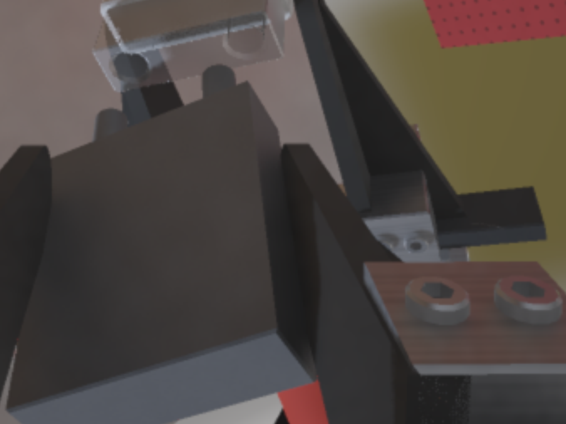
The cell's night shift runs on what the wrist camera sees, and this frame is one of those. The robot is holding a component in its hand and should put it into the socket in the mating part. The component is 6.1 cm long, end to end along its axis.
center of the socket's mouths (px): [186, 55]
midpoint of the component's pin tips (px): [164, 97]
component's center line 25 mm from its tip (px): [162, 192]
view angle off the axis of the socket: 42 degrees
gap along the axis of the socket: 2 mm
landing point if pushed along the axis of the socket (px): [165, 89]
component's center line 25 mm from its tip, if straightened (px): [143, 196]
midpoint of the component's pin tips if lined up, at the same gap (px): [184, 62]
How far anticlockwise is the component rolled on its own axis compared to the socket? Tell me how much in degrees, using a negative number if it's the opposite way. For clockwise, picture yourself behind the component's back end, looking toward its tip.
6
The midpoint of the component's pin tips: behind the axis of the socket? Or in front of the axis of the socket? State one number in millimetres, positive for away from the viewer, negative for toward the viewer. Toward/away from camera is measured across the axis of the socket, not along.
10
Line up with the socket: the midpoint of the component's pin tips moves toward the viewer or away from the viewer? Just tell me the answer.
toward
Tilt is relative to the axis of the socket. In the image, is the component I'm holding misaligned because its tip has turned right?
No
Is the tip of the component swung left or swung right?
It's swung left.
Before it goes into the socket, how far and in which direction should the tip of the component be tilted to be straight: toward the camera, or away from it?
4° toward the camera
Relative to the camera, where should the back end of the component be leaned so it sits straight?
Away from the camera
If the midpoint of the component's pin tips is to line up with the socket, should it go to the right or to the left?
right
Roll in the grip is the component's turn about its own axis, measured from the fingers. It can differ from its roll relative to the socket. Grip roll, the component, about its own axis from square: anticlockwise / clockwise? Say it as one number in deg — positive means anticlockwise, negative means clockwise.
27
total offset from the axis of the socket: 11 mm
